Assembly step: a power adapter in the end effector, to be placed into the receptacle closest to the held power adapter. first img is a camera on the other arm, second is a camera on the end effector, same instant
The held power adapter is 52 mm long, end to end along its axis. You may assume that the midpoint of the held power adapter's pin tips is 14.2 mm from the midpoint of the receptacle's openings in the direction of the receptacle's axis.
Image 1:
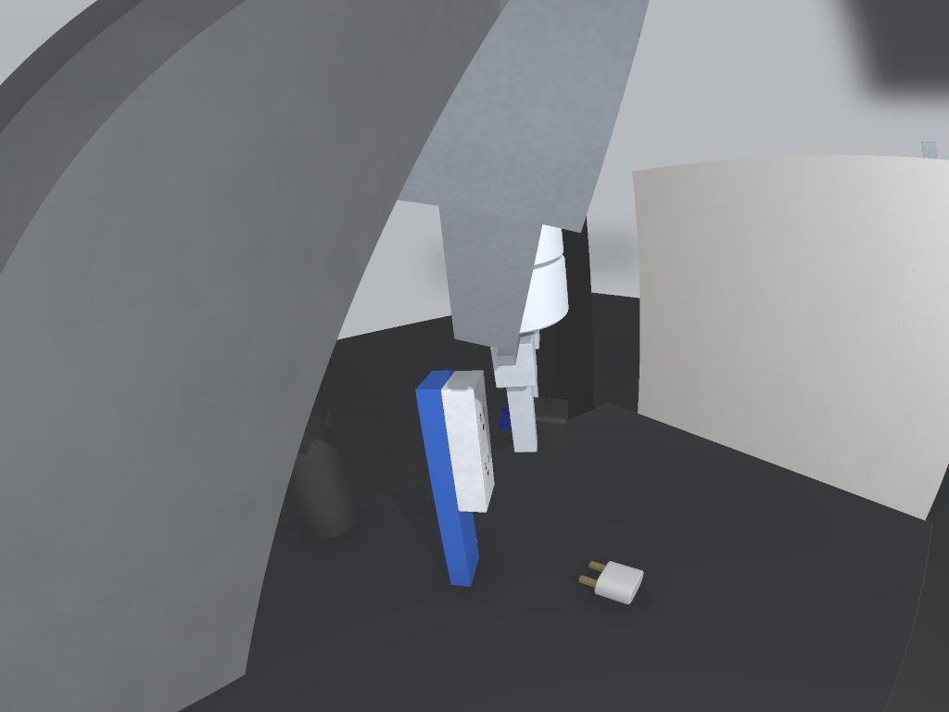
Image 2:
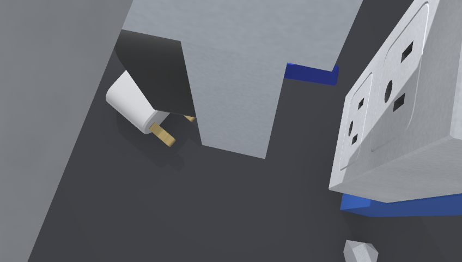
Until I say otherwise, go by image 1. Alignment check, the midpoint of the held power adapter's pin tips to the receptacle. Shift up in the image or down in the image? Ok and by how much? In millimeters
up, 0.5 mm
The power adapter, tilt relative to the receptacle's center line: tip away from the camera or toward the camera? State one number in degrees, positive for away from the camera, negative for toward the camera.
-3
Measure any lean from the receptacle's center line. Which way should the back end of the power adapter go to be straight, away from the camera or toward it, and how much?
Toward the camera, 3 degrees.
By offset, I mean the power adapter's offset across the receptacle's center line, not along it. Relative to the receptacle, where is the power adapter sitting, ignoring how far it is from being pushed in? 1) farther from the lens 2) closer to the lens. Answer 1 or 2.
2
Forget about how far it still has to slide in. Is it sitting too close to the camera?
Yes
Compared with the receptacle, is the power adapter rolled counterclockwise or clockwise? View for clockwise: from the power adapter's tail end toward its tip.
counterclockwise
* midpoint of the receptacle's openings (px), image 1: [482, 420]
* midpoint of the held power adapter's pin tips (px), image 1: [500, 420]
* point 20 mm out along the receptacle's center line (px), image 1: [507, 420]
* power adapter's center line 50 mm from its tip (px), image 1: [563, 426]
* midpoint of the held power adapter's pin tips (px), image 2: [339, 65]
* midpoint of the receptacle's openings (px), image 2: [395, 84]
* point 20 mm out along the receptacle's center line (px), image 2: [315, 68]
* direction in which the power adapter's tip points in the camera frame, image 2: [0.96, 0.18, -0.23]
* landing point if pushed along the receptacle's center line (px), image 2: [397, 76]
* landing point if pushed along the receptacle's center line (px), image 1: [482, 420]
